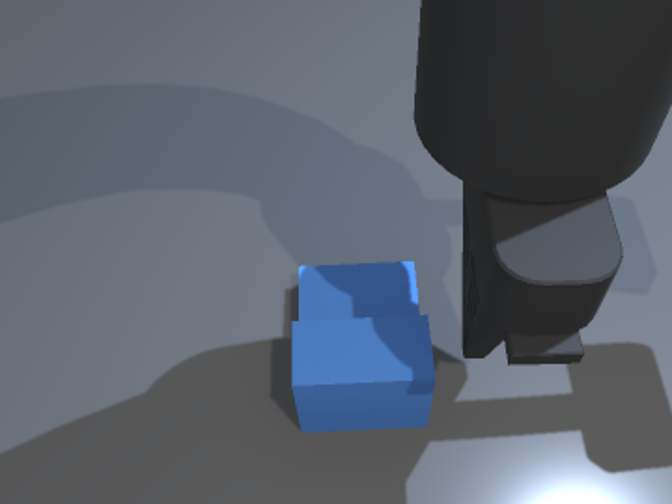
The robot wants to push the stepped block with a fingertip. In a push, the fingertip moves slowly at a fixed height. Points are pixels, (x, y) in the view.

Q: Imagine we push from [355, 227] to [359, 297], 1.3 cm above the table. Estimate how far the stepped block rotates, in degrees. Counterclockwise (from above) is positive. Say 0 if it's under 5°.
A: 0
